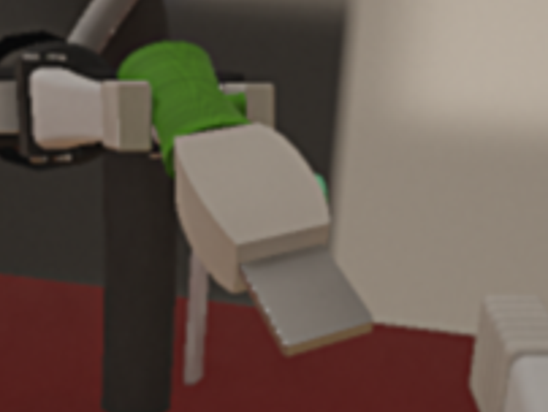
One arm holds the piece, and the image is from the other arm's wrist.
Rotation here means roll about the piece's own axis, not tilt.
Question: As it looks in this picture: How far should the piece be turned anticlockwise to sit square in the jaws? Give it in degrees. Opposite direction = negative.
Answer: -9
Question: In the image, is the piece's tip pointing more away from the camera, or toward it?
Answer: Toward
